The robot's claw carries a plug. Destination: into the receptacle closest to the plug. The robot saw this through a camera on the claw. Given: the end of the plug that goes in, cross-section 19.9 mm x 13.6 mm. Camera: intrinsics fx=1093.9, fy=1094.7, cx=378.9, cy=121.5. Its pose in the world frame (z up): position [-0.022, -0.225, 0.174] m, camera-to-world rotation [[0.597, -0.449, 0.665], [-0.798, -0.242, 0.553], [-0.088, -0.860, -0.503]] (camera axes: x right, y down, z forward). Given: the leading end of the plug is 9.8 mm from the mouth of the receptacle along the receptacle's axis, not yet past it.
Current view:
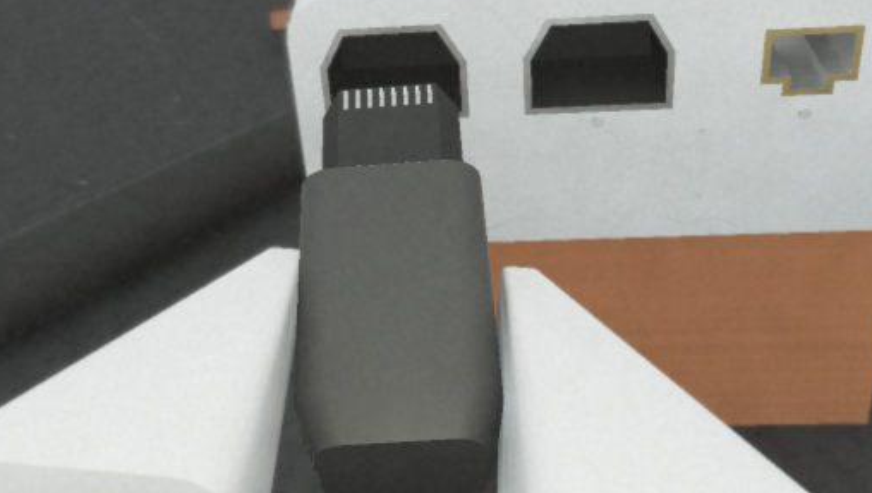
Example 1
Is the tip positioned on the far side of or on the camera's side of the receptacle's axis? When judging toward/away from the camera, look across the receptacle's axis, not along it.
far side
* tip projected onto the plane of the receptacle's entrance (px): (394, 85)

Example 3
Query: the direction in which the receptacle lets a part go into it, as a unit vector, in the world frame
[0.84, 0.55, 0.00]

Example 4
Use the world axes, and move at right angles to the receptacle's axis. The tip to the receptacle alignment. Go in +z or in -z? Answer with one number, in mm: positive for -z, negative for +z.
-1.9
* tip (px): (391, 117)
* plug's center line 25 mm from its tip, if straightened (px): (380, 216)

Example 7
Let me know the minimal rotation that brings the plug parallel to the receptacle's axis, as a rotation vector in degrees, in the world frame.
[-10, 15, -3]
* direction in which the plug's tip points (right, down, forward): [-0.02, -0.74, 0.67]

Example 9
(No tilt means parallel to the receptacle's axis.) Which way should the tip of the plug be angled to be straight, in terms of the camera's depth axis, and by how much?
Away from the camera, 17°

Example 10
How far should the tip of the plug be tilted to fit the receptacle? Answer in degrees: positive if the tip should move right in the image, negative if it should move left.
+6°

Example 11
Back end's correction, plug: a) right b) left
b
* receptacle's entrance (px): (393, 74)
